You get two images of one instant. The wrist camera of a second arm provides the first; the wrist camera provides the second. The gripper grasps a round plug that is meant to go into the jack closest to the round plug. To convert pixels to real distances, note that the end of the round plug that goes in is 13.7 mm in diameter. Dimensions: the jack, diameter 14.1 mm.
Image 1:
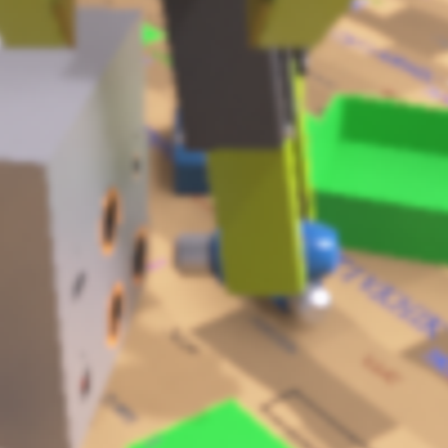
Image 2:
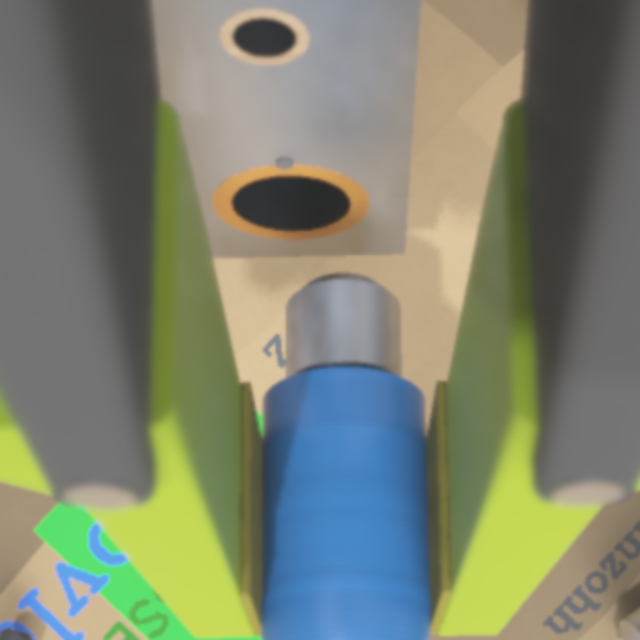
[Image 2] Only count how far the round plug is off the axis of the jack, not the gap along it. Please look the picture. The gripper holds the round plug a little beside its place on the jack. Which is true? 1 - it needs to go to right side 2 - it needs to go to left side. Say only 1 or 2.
2
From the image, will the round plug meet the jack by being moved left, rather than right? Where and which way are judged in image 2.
Yes
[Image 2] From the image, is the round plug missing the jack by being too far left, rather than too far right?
No
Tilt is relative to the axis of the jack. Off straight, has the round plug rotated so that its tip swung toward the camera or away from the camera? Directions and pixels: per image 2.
Away from the camera
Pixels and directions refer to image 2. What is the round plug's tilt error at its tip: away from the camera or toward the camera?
The tip is off by 7° away from the camera.
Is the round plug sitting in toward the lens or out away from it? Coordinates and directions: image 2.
out
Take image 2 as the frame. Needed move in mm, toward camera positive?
2.3 mm
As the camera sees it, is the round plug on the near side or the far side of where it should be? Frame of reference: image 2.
the far side
